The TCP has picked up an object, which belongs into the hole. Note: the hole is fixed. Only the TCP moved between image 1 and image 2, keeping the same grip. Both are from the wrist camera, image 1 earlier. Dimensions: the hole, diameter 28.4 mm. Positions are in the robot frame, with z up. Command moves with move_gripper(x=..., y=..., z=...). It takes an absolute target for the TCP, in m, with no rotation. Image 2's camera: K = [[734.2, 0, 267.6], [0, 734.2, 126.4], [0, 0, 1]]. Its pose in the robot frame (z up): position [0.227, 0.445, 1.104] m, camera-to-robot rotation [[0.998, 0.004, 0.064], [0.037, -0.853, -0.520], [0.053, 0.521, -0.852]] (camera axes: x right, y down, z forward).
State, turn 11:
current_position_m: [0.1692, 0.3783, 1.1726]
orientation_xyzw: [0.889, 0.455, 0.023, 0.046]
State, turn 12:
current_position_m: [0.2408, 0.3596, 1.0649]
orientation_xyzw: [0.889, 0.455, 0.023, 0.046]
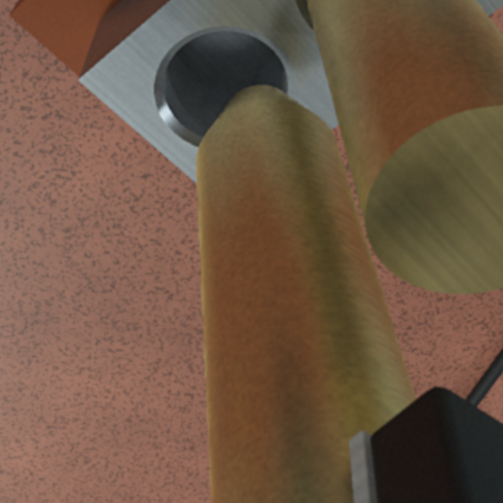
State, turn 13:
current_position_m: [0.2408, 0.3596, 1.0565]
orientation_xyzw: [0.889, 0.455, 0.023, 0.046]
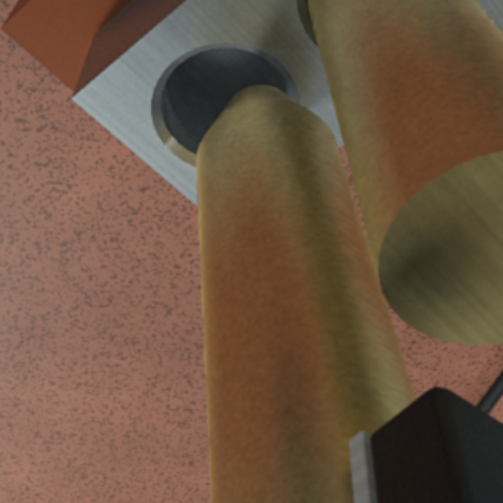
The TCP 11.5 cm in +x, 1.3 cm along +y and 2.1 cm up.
move_gripper(x=0.3558, y=0.3726, z=1.0775)
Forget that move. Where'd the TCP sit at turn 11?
[0.1692, 0.3783, 1.1726]
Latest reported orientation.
[0.889, 0.455, 0.023, 0.046]
